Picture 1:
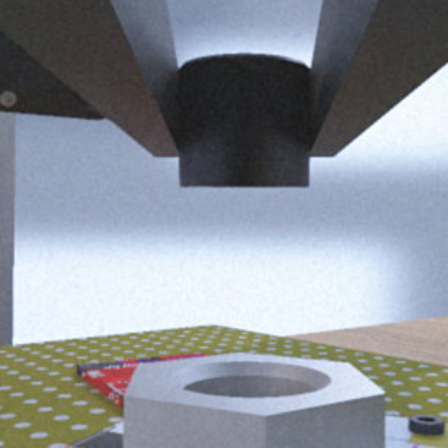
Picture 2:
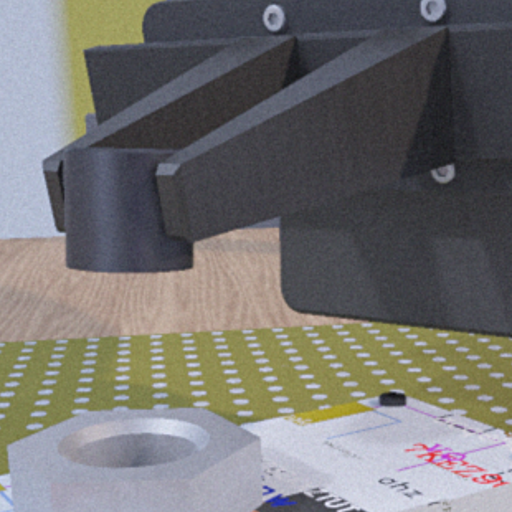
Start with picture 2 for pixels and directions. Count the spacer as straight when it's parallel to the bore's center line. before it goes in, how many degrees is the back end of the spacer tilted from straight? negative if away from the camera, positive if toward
-2.5°
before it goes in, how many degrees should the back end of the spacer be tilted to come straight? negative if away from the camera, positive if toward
+2.5°
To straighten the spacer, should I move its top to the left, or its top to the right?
Top to the left
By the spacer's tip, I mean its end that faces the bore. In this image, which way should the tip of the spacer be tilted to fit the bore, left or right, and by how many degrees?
Right, 3.1 degrees
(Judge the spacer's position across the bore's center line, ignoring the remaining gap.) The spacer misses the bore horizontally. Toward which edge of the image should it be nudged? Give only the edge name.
left
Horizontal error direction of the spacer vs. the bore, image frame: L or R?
R
